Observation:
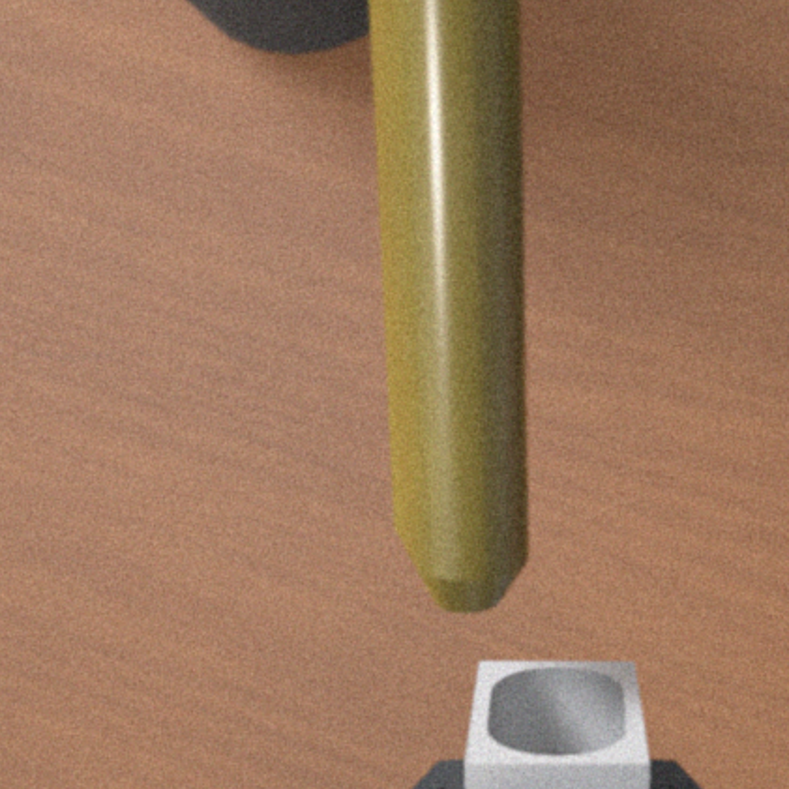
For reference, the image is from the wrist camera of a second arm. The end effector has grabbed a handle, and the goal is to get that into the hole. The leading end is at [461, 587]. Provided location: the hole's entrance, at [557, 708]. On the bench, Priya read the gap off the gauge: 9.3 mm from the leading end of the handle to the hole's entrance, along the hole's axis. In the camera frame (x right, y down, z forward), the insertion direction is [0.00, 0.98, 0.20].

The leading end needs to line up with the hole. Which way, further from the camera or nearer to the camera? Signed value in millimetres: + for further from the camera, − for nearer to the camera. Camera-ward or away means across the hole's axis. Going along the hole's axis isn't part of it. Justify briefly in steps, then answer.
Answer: Leading end at [461, 587], hole at [557, 708]
Gap along the axis ≈ 9.3 mm
Pushed straight in, it lands at [462, 702]
Its miss has a component of 7.4 px further from the camera
Scale that way ≈ 4.95 px/mm
Offset = 7.4 / 4.95 = 1.5 mm
=> -1.5
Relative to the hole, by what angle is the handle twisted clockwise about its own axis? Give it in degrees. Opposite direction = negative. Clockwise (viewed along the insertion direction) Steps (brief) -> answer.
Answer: Across its leading end, its midline runs from [428, 591] to [492, 582]
Matched to the hole, that would run from [427, 587] to [494, 586]
So it's rolled about 18° anticlockwise
=> -18
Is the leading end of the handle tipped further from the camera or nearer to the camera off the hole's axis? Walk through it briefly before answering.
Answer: If it were straight, the handle would be seen about 72° from end-on
It's seen about 65° from end-on
Its rear end leans 72 - 65 = 7° nearer to the camera, so its leading end points further from the camera
=> Further
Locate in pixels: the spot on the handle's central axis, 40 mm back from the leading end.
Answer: [444, 48]
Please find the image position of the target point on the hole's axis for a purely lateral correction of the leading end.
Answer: [557, 592]
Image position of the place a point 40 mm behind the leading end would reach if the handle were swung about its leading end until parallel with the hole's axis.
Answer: [453, 47]
